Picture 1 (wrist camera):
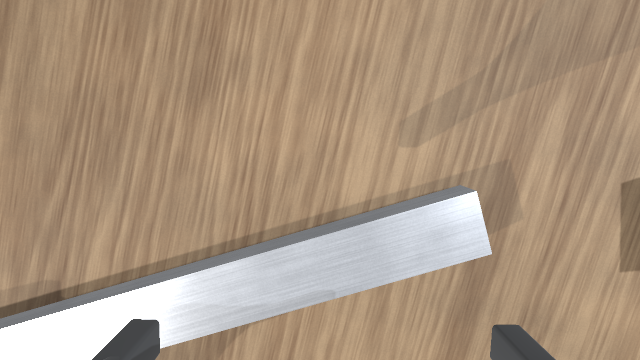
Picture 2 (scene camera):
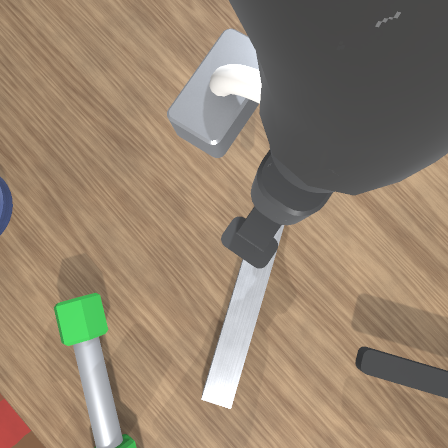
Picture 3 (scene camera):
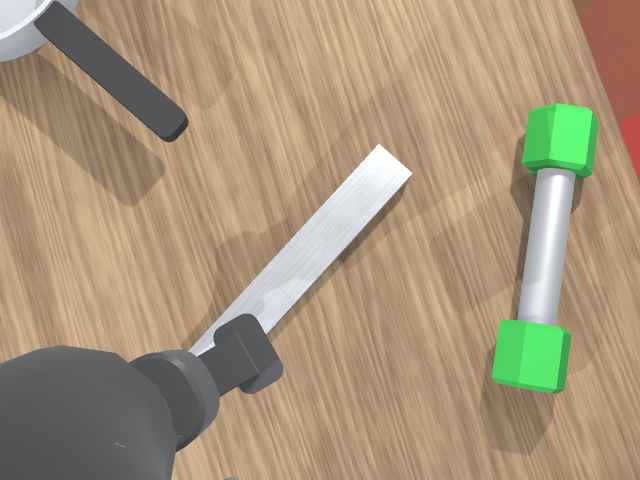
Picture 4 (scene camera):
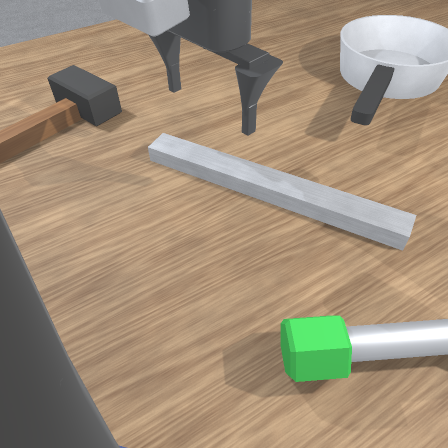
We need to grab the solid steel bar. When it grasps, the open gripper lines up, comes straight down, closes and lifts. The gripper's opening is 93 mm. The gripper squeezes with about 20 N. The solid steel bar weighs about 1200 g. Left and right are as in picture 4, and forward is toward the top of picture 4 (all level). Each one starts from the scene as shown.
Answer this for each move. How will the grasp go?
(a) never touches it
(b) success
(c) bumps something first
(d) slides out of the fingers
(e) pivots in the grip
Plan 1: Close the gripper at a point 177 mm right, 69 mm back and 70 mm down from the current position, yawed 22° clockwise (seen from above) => d
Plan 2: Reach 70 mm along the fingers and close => c
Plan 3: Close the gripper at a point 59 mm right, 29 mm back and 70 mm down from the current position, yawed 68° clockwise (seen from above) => b
